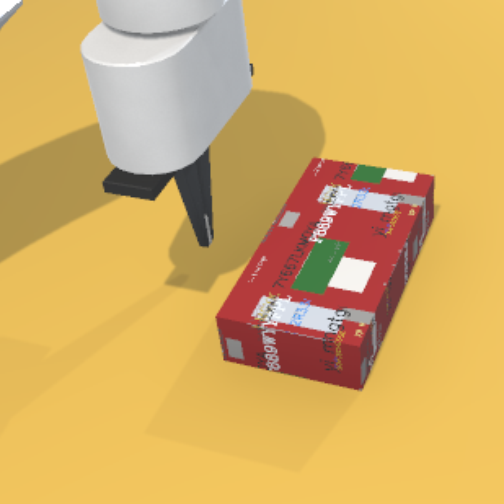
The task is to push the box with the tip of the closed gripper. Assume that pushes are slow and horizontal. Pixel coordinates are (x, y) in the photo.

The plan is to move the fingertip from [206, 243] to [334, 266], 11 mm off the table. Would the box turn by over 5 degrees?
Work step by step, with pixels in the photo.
In the photo, it goes mostly right.
The center of mass is at [335, 262]. Projected to the push's height, it's at [335, 267].
The push's line passes through the center of mass.
Pushing right, through the center of mass, slides it with almost no turn.
Answer: No.
